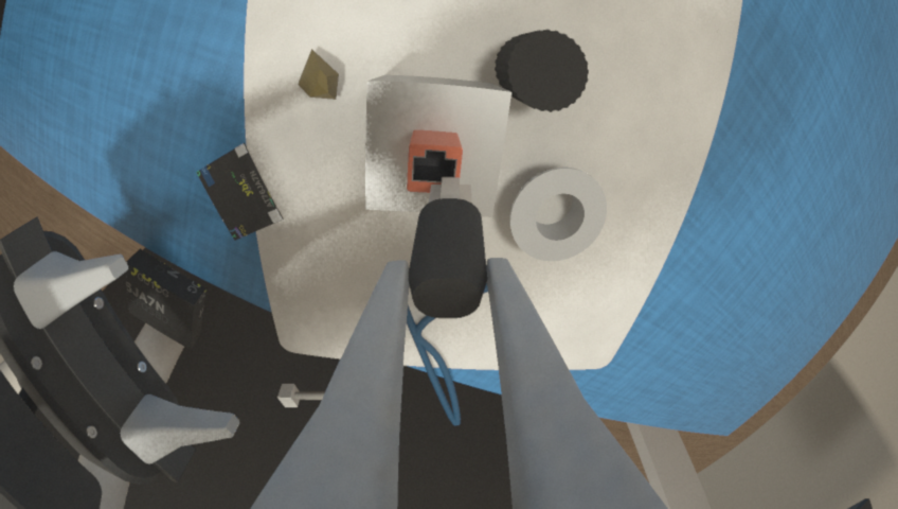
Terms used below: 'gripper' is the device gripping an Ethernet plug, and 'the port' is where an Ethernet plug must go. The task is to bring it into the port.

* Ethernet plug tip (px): [451, 193]
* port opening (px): [434, 170]
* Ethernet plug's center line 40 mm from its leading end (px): [447, 285]
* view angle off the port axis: 18.2 degrees
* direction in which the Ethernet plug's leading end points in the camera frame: [0.03, -0.61, 0.79]
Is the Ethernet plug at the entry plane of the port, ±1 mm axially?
yes
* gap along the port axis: 0.8 mm
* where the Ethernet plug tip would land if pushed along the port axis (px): [451, 192]
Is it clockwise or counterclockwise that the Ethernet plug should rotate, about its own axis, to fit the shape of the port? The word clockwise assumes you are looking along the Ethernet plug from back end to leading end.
clockwise
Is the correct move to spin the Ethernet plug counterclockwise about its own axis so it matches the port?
no
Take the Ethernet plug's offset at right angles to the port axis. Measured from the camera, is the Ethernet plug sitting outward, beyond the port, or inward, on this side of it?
Outward
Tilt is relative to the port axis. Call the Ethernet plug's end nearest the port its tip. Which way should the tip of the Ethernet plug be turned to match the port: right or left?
Left
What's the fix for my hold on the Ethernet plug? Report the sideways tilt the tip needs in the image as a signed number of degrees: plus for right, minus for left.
-4.1°
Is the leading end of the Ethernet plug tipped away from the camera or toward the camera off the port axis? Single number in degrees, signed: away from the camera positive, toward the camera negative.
-5.3
